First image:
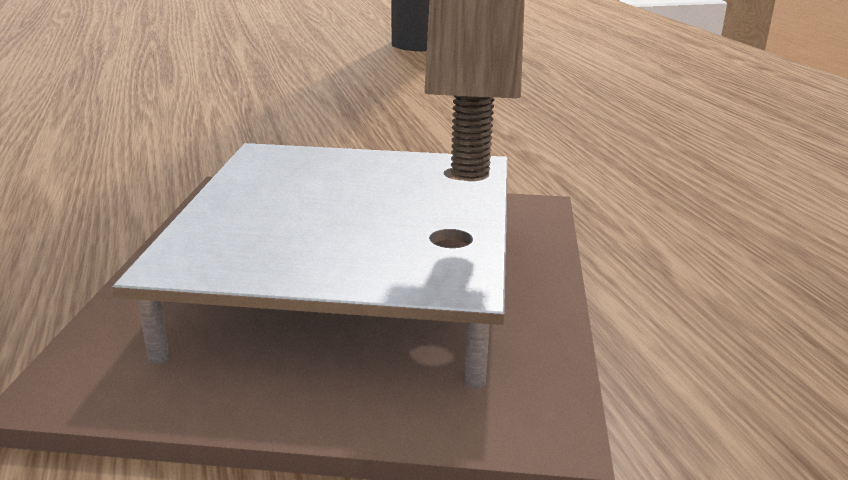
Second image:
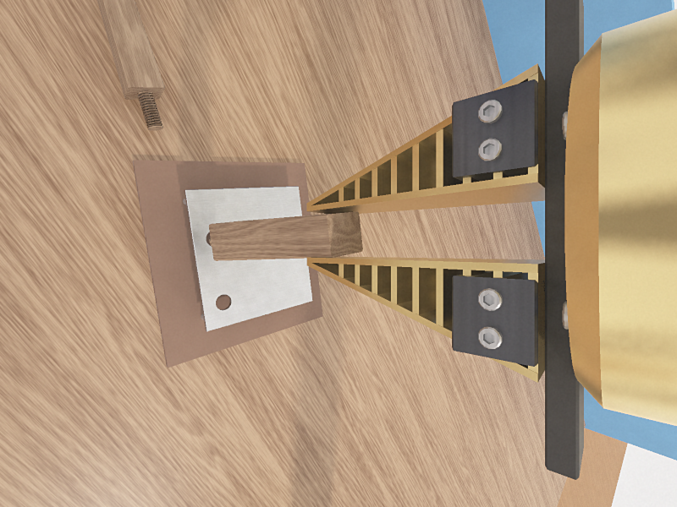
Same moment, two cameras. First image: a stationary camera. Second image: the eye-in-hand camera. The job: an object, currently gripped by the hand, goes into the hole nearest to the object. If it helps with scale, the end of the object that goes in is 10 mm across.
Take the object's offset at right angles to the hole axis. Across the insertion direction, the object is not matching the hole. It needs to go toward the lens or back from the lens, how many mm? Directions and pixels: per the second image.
Back from the lens, 3.9 mm.
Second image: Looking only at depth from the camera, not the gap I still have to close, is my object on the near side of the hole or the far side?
It's on the near side.
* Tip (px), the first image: (470, 174)
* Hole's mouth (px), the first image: (451, 238)
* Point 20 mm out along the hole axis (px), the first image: (453, 165)
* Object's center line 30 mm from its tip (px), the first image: (475, 53)
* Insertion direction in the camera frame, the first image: [-0.02, 0.90, 0.44]
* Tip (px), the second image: (216, 241)
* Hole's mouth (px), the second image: (214, 238)
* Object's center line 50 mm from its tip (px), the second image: (248, 239)
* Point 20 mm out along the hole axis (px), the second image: (224, 238)
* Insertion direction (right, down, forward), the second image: [-0.62, 0.00, 0.79]
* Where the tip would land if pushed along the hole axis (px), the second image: (208, 241)
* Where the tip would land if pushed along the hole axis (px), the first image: (467, 236)
